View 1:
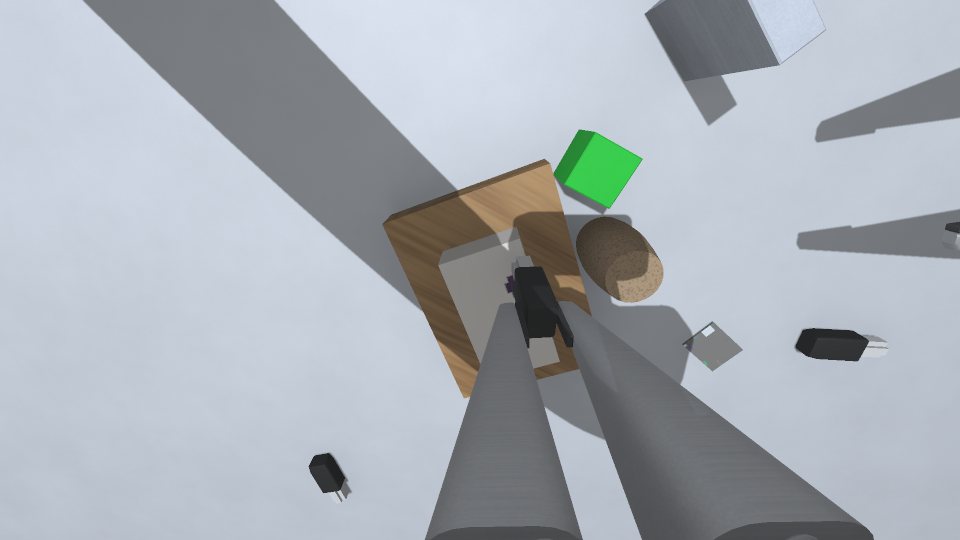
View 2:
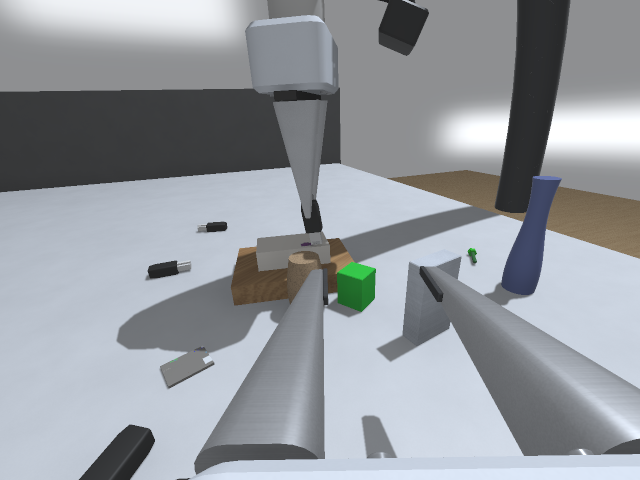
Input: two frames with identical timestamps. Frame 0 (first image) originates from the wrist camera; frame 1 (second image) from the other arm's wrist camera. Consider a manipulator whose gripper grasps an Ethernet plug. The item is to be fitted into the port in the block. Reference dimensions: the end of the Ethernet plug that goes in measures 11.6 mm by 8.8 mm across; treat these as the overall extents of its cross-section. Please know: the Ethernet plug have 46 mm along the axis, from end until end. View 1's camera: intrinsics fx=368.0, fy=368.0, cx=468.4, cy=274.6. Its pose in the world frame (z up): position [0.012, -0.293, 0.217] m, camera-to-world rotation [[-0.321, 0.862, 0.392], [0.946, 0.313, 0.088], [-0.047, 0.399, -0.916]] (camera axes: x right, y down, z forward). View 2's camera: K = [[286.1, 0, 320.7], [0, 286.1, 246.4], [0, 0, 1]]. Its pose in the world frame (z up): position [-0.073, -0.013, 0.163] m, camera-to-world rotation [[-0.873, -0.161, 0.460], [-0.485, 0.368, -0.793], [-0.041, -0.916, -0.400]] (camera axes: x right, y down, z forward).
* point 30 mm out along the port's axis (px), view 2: (304, 217)
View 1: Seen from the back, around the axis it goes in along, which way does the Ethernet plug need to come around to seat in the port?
Counterclockwise
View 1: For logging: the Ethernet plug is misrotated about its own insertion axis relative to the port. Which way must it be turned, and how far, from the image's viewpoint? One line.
counterclockwise 18 degrees
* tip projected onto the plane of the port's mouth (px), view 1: (522, 263)
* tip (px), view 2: (317, 243)
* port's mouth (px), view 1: (517, 285)
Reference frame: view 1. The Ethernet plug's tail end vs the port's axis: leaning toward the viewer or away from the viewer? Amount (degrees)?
away, 8°
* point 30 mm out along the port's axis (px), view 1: (521, 313)
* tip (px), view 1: (522, 266)
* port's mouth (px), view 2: (306, 244)
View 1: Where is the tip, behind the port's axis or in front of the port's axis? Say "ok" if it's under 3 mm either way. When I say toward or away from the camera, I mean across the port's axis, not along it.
in front
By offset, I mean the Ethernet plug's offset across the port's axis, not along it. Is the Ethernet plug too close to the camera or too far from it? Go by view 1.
Too close
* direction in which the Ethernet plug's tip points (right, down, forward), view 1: [-0.04, -0.51, 0.86]
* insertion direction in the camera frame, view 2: [0.04, 0.92, 0.40]
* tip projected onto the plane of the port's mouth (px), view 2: (317, 245)
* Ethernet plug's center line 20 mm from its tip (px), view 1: (529, 287)
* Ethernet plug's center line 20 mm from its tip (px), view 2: (313, 225)
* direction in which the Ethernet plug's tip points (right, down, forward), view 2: [0.18, 0.88, 0.45]
